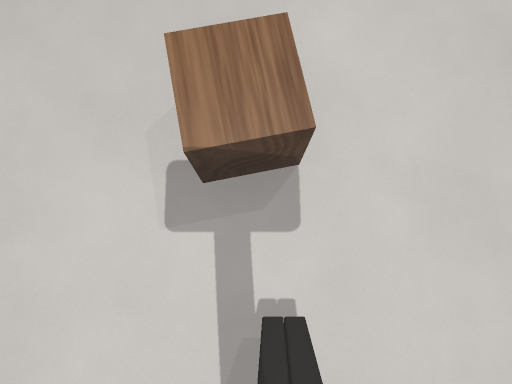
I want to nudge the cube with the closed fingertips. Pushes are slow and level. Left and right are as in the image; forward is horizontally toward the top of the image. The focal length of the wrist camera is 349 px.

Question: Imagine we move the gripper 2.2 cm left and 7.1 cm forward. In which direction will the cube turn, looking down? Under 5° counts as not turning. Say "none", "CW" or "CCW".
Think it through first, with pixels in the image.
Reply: The push goes from (282, 339) to (222, 143).
In the image, it goes mostly up.
The center of mass is at (240, 107). Projected to the push's height, it's at (240, 114).
The push's line passes left of the center of mass.
Pushing up, left of the center of mass, turns it clockwise.
Answer: CW

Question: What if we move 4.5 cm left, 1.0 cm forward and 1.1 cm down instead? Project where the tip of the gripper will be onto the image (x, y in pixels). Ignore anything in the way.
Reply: (162, 306)
